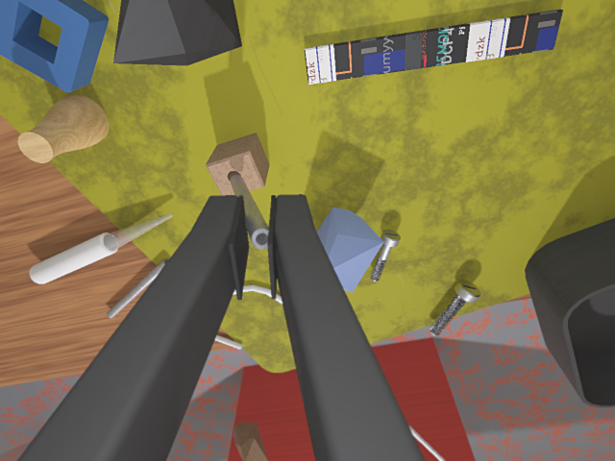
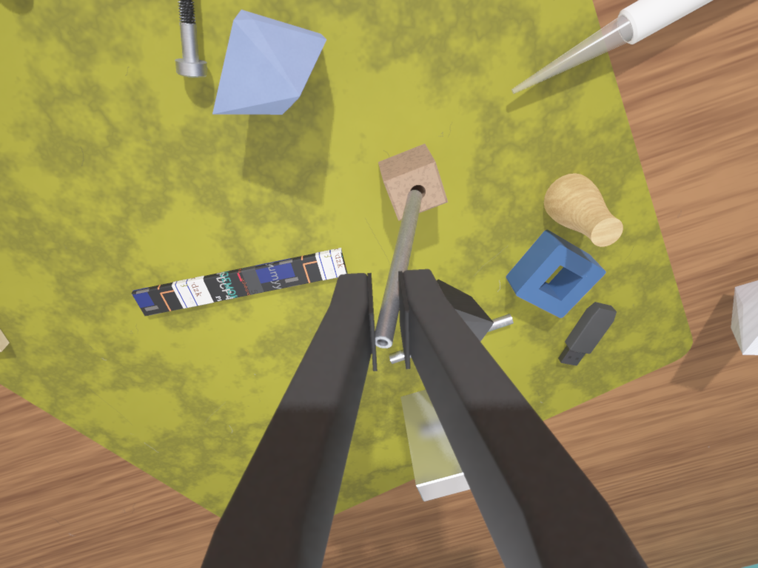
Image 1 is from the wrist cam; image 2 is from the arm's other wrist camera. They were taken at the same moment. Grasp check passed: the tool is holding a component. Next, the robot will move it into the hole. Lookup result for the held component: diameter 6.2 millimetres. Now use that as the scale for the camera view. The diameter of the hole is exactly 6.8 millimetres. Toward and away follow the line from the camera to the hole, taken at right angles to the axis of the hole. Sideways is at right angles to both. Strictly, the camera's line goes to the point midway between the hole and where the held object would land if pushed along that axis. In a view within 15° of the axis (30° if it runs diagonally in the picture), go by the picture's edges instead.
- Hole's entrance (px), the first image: (234, 177)
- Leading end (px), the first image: (236, 181)
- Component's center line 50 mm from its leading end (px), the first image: (250, 212)
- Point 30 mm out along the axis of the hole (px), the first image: (221, 210)
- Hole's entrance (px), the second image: (417, 192)
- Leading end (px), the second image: (414, 196)
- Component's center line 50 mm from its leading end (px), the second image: (395, 284)
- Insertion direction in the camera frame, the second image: [-0.09, -0.55, 0.83]
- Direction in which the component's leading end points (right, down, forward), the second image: [0.19, -0.73, 0.66]
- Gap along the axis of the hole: 4 mm
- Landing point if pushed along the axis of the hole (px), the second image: (413, 192)
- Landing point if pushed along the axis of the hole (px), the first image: (238, 177)
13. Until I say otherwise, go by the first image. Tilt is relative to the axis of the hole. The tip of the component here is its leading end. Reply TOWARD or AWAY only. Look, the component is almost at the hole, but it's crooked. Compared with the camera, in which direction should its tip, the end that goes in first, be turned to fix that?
TOWARD
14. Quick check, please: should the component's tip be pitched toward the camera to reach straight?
Yes
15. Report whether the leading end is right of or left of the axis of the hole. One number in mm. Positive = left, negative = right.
-2
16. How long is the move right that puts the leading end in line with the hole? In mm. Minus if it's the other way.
-2
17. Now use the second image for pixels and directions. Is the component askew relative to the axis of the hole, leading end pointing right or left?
Right
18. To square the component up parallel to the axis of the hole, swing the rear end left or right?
Right
